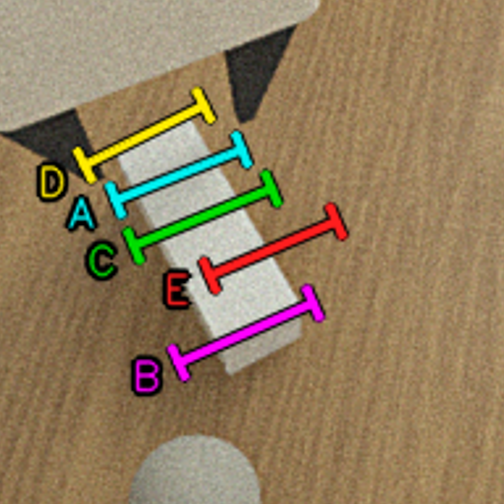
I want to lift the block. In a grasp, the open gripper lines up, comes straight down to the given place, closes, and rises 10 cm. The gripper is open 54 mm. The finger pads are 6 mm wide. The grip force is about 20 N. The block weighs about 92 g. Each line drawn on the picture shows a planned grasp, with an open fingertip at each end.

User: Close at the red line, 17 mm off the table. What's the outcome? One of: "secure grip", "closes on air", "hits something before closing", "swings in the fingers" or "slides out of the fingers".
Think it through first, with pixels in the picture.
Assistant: Open fingertips: (209, 275) and (336, 221)
Way in: a finger hits the block at (206, 261).
Answer: hits something before closing
